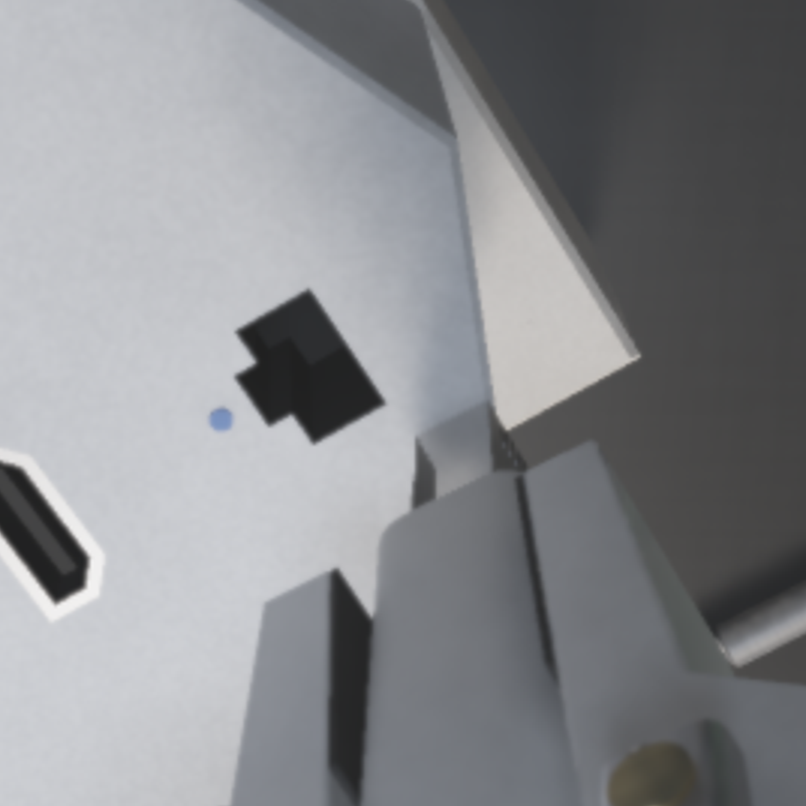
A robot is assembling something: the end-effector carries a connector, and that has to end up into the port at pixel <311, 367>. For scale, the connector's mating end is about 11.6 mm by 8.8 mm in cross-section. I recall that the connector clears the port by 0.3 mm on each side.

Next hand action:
Swing the connector's tail end 5 degrees to the right, pivoting on its leading end. Shift the connector 12.8 mm to the left and 9.9 mm toward the viewer. Then slide it straight in.
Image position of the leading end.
[486, 474]
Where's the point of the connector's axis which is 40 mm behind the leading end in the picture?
[501, 786]
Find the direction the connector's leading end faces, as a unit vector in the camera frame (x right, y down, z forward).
[0.05, -0.29, 0.96]
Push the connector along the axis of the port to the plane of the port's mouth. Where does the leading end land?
[482, 455]
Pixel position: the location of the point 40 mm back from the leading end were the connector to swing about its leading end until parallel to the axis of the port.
[557, 800]
